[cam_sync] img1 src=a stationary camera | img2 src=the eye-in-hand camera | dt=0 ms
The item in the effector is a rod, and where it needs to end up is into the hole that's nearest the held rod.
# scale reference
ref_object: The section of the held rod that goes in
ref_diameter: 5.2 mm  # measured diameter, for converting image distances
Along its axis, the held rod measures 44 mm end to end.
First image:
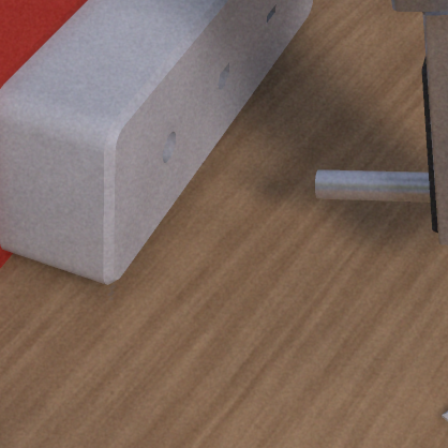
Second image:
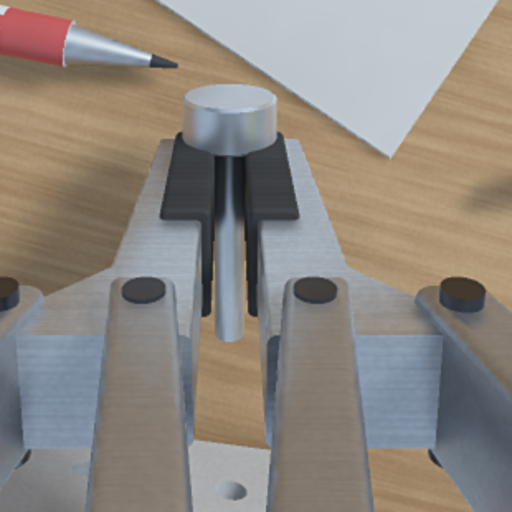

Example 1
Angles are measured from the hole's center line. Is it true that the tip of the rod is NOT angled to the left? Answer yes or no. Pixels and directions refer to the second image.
yes
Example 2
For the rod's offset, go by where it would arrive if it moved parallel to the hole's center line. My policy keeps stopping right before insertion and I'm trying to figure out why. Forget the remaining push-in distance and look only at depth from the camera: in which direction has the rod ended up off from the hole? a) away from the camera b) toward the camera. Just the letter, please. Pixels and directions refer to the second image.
a
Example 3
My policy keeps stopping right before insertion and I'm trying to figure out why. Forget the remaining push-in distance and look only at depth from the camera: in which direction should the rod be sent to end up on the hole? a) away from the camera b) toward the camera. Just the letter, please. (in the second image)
b
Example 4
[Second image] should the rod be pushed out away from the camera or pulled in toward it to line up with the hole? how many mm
pulled in toward the camera, 1 mm
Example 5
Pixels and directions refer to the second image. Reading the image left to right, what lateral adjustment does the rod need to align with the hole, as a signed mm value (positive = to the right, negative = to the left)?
+4 mm
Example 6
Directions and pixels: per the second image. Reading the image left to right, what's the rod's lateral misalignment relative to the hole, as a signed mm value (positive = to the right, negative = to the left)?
-4 mm
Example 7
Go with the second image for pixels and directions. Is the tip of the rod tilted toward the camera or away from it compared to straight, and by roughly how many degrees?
Away from the camera, 13°
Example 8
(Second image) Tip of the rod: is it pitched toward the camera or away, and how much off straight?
Away, 13°
